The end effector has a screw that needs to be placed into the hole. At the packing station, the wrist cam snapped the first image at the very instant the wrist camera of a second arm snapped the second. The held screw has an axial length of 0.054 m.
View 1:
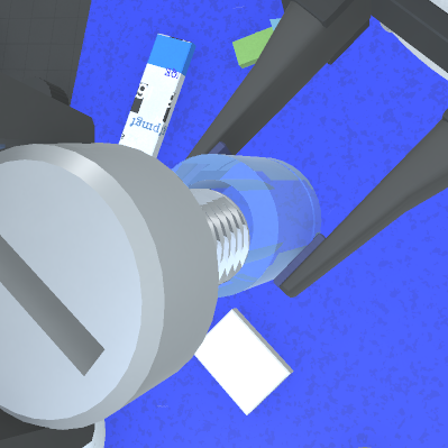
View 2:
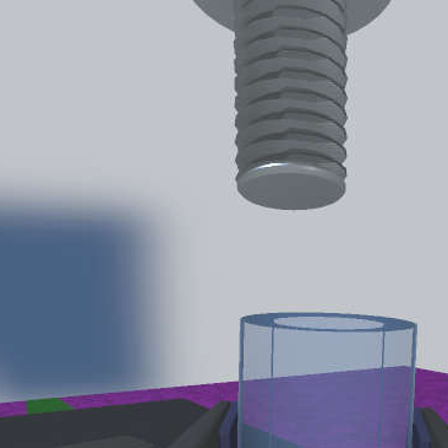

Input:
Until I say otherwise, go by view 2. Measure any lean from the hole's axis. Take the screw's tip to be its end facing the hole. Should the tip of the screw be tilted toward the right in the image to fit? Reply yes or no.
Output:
no

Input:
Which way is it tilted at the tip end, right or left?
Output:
right

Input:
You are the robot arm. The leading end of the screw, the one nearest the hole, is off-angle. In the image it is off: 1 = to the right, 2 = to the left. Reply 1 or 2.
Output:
1

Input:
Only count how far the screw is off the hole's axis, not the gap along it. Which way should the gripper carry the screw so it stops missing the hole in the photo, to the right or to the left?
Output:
It should carry it to the right.

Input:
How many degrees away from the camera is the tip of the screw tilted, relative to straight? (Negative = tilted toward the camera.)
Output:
-2°

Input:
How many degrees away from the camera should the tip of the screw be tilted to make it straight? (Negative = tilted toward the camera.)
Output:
2°

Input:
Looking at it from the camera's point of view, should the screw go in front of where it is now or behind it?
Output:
behind

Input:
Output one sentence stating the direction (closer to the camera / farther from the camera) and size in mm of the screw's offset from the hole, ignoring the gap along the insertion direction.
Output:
The screw is 5.3 mm closer to the camera.
